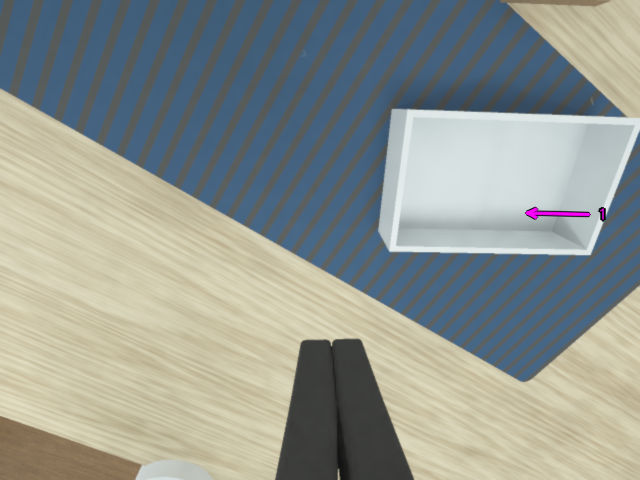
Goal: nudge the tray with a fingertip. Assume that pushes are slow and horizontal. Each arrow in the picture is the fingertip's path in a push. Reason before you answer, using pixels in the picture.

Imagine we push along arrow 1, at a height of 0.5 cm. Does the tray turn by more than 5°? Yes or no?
Center of mass: [488, 180]
Path: [588, 214] to [527, 213]
Looking along the push, its line passes 2.6 cm left of the center of mass.
Pushing on the left turns it clockwise.
Answer: Yes
